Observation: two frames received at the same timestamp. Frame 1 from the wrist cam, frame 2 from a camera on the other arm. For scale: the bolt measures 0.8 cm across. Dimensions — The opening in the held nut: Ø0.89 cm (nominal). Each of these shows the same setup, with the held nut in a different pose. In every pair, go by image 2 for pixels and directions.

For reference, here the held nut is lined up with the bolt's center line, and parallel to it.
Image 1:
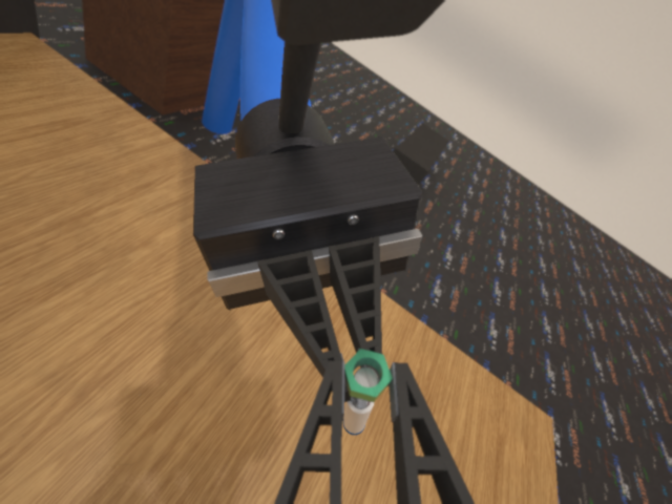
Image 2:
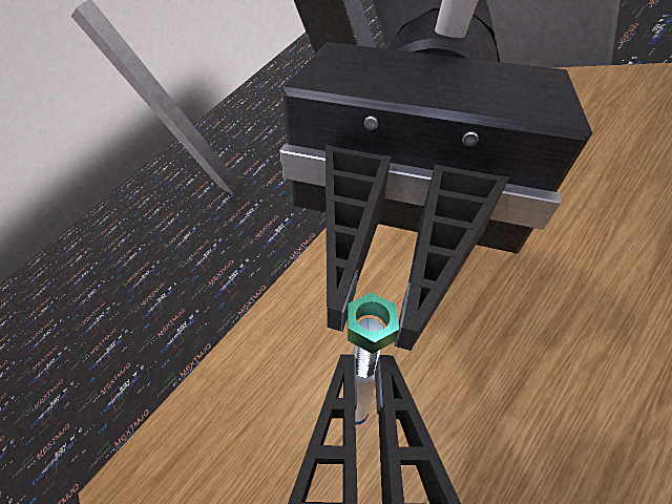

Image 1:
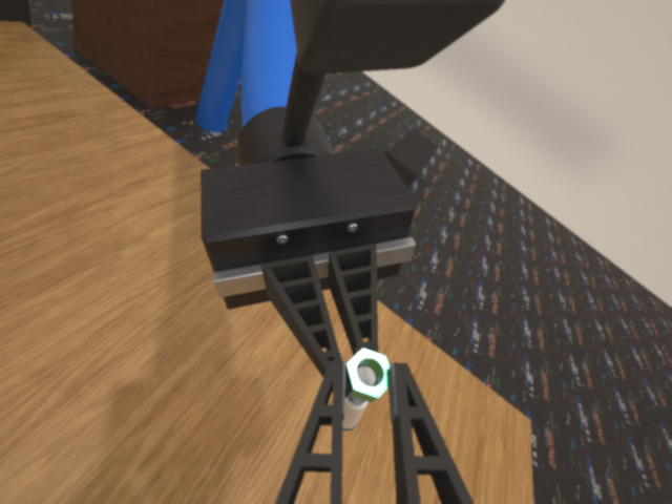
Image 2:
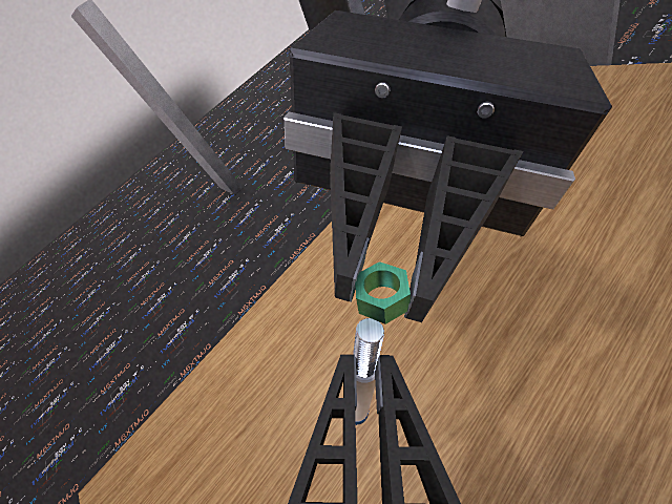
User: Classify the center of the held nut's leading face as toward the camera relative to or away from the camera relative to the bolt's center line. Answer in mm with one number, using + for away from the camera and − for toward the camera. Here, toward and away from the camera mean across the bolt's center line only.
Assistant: 4
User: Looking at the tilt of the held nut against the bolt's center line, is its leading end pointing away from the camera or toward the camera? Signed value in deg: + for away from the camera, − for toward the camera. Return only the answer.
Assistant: -0.1
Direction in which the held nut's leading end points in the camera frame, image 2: [0.15, 0.69, 0.71]

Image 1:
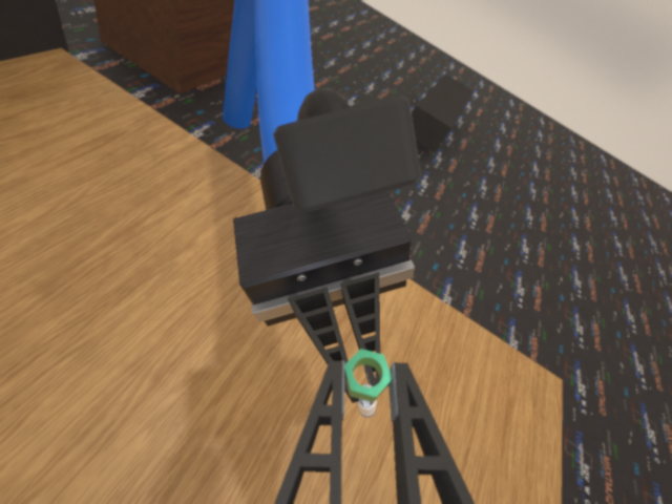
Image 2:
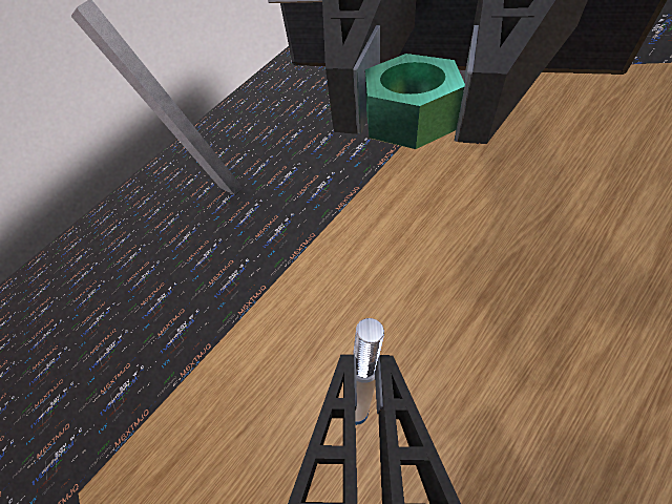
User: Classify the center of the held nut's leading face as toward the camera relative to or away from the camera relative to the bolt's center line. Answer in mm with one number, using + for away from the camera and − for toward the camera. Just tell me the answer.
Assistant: 4
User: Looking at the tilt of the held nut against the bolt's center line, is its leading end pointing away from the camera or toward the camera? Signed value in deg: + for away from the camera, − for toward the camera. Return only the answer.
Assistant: 6.4
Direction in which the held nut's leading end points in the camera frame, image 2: [0.11, 0.60, 0.79]
